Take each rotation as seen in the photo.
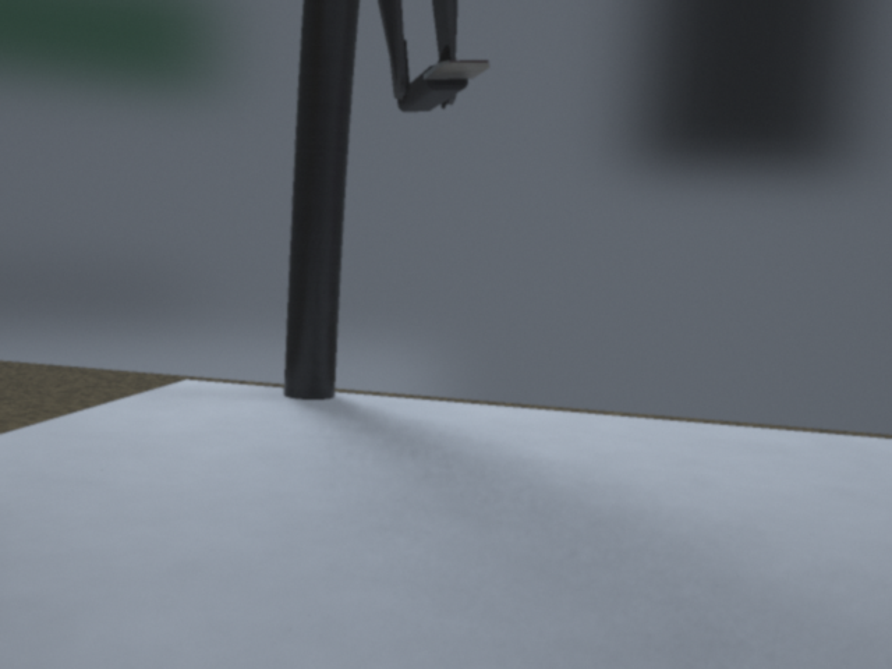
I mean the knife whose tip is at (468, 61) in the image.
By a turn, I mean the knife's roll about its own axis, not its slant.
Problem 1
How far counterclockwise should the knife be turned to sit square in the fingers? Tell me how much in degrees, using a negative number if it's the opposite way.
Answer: -7
